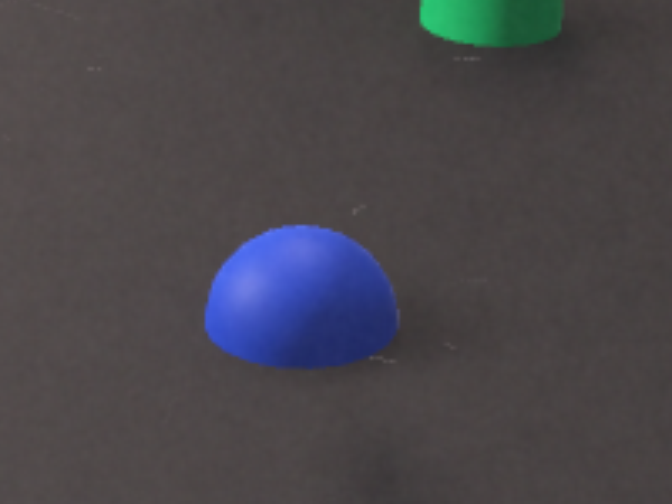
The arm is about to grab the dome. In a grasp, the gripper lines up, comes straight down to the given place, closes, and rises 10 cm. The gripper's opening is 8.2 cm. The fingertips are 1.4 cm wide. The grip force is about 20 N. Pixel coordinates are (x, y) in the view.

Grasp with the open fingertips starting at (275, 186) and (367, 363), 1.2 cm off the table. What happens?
It slips out of the fingers as they lift.
